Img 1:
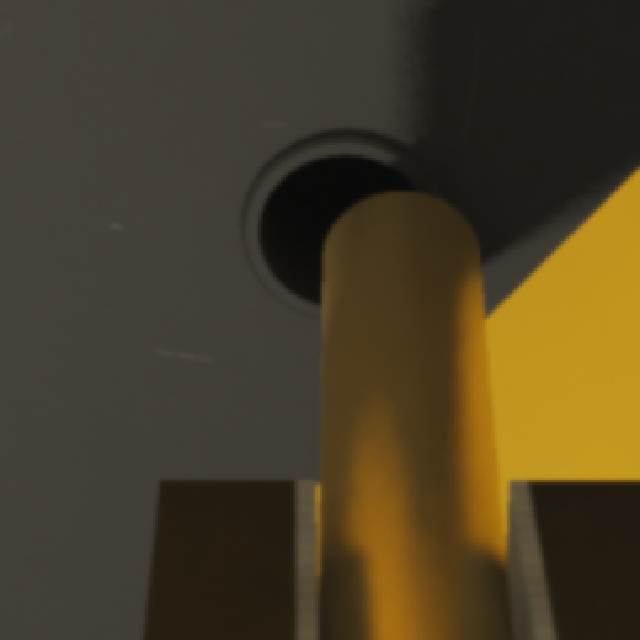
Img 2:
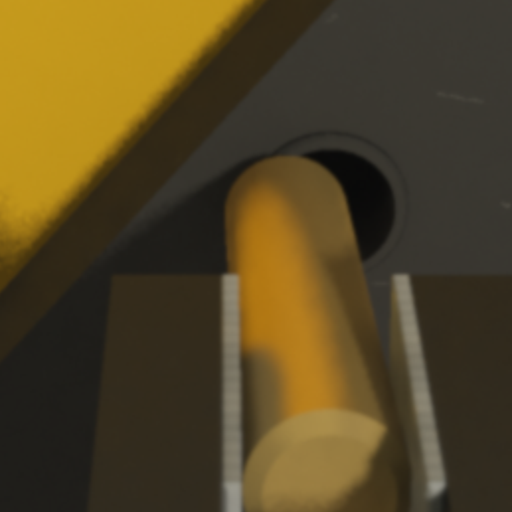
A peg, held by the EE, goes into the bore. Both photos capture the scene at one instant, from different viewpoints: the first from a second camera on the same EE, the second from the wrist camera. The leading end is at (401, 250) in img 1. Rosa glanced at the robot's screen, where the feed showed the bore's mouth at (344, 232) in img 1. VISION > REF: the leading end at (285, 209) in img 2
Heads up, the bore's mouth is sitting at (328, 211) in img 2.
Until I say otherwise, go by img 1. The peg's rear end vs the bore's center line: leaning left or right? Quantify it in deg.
0.9 degrees left
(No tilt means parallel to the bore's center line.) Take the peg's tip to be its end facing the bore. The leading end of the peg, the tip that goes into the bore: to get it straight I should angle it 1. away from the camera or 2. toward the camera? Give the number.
1
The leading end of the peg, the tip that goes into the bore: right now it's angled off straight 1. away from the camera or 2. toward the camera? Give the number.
2
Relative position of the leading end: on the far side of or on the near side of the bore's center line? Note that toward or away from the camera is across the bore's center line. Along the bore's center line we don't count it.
Far side
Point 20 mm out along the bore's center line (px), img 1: (347, 360)
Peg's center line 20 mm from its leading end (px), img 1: (406, 401)
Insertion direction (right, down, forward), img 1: [0.01, -0.45, 0.89]
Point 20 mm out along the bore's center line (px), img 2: (342, 303)
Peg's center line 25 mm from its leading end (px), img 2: (300, 305)
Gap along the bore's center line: 1.4 mm
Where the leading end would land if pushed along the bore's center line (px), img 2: (284, 204)
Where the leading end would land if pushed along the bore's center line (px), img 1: (400, 242)
